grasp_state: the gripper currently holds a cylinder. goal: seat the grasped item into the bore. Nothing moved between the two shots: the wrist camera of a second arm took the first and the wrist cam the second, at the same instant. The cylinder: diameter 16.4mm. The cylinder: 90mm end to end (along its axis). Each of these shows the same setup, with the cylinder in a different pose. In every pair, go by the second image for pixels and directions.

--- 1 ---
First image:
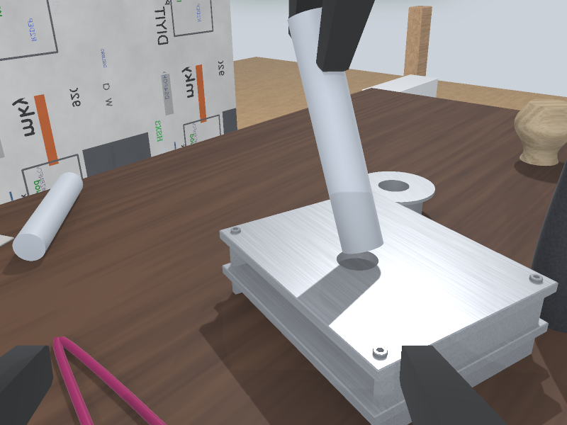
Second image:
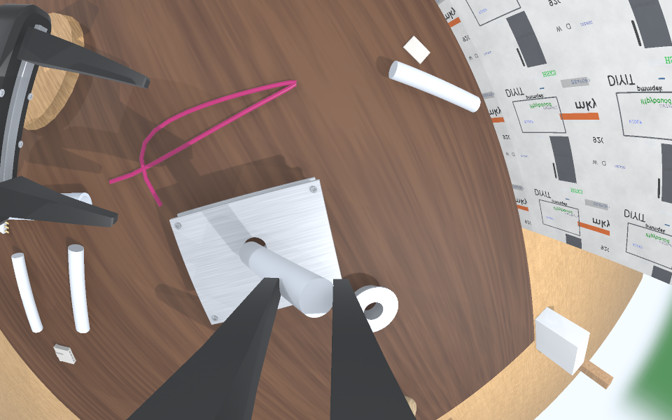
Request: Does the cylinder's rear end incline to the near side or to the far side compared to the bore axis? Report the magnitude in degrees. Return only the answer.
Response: 11° to the near side
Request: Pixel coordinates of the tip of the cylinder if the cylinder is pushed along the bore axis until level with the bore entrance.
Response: (251, 250)
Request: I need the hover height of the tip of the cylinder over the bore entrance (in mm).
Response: 6.8

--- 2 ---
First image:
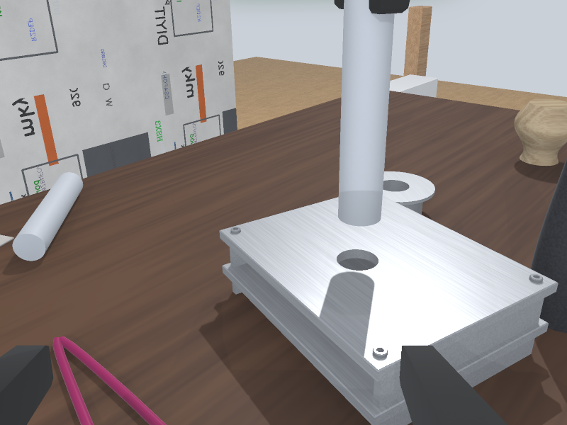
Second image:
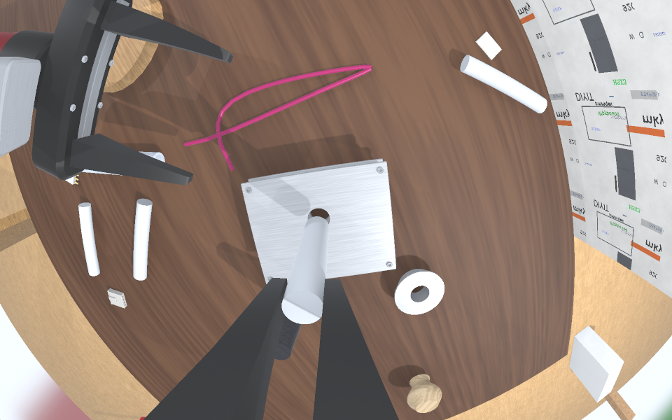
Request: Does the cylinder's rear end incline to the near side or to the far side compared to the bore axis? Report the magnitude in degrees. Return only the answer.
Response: 0°
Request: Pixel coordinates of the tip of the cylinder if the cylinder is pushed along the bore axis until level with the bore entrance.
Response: (318, 219)
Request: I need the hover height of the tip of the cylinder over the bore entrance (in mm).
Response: 19.1
